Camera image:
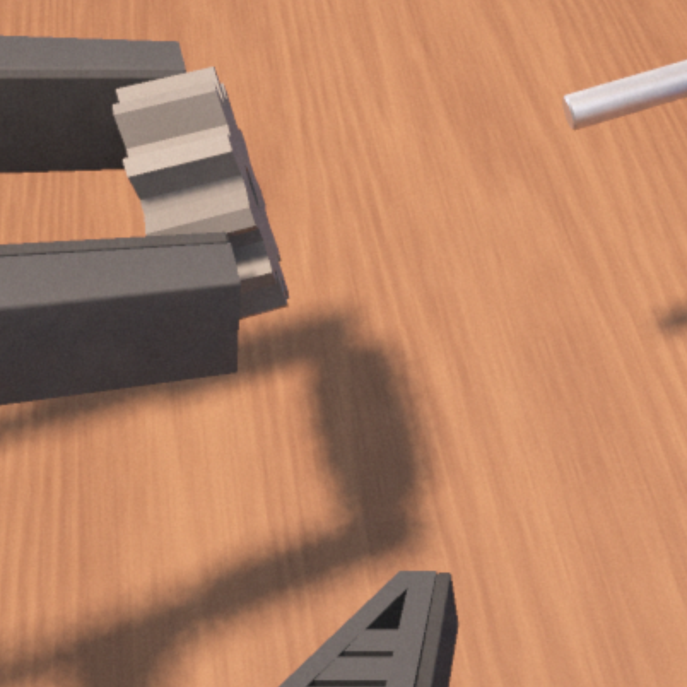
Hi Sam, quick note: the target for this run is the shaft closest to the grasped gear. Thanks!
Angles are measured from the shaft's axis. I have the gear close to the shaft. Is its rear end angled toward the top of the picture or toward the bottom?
Top

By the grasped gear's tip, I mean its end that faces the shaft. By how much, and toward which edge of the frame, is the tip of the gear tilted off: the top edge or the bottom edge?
2° toward the bottom edge

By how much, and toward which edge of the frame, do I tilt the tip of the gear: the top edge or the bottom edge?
2° toward the top edge

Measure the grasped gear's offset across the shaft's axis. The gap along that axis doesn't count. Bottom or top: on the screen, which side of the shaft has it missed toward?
top

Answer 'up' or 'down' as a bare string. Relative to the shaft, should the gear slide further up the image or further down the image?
down

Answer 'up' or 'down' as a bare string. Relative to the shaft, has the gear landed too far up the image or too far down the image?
up
